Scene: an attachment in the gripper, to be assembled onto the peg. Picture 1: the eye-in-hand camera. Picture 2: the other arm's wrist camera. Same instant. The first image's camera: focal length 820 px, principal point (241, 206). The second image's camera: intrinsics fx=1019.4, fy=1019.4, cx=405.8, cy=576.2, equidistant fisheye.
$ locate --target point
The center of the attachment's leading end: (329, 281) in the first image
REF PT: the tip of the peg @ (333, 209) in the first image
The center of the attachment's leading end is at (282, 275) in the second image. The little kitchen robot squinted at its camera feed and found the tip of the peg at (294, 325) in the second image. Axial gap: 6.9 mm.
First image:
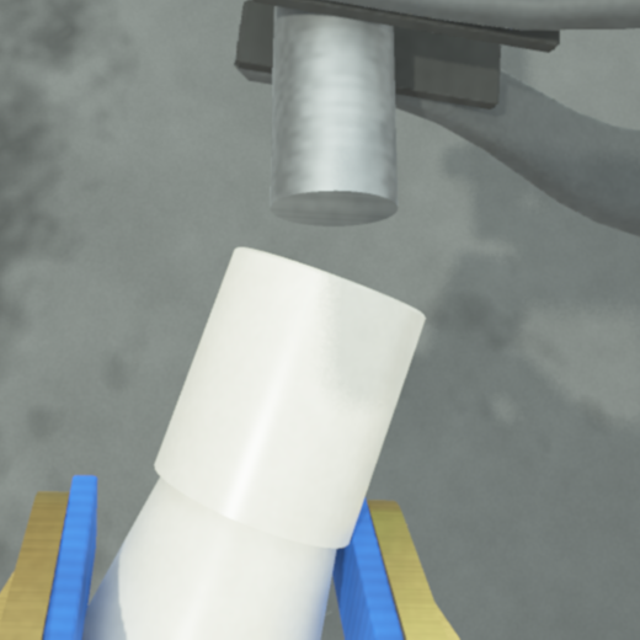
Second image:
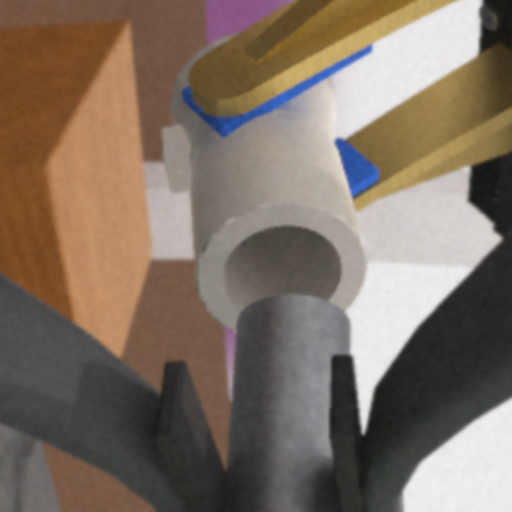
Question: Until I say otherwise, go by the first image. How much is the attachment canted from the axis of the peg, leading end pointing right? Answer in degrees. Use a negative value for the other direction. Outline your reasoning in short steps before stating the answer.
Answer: Leading end at (329, 281)
30 mm back along its center line: (222, 579)
If it were straight, that would be at (329, 614)
The difference has a component of 109.6 px left
At about 10.91 px/mm, that's 109.6 / 10.91 = 10.0 mm
Its rear end leans asin(10.0 / 30) = 19° that way, so its leading end points right
=> 19

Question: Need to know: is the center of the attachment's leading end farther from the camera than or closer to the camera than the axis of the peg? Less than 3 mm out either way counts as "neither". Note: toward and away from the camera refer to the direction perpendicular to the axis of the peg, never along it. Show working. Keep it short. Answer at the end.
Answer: The first image: leading end at (329, 281), peg at (333, 209)
The second image: leading end at (282, 275), peg at (294, 325)
Let g be the gap along the axis, d the offset away from the first image's camera, and s the offset to the right in the first image
s ≈ -0.4 mm
In the first image it looks 7.1 mm out along the axis: 0.96 g + 0.28 d = 7.1
In the second image it looks -1.6 mm across the axis (right is positive): -1.0 d + 0.08 s = -1.6
Solving: g = 6.9 mm, d = 1.6 mm
=> neither

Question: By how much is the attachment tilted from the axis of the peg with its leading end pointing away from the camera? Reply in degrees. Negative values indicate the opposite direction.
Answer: -7
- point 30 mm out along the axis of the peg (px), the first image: (334, 532)
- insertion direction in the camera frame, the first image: [0.03, -0.96, 0.28]
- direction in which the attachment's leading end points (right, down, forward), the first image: [0.35, -0.93, 0.12]
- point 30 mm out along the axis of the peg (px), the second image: (305, 125)
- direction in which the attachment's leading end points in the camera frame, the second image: [0.19, 0.80, -0.57]
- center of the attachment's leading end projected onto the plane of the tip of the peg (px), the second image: (279, 326)
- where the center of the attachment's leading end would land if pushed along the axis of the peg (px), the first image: (329, 214)

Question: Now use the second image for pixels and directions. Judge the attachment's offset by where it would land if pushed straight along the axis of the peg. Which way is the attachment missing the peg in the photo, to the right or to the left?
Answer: It's missing it to the left.

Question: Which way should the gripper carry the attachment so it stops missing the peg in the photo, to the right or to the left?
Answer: It should carry it to the right.
